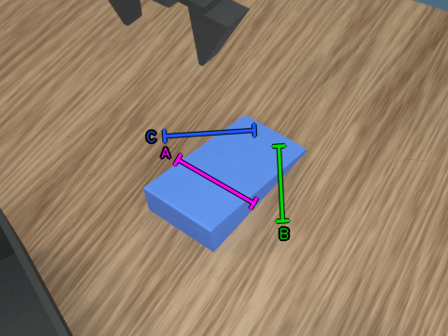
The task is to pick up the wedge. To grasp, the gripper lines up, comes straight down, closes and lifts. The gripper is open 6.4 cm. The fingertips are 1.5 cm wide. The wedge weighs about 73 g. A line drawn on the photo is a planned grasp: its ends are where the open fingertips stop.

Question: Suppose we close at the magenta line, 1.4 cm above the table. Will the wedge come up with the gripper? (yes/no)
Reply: yes
